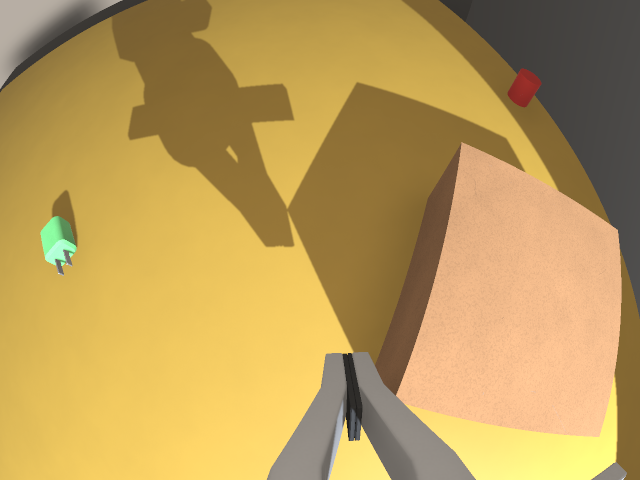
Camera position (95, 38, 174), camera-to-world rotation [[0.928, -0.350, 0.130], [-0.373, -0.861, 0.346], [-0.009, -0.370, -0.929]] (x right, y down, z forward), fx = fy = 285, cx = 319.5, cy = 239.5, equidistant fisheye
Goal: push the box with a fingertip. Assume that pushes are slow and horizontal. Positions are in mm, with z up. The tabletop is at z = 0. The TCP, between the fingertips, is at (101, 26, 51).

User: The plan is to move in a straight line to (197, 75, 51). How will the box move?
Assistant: It slides, and turns clockwise by about 10° (seen from above).
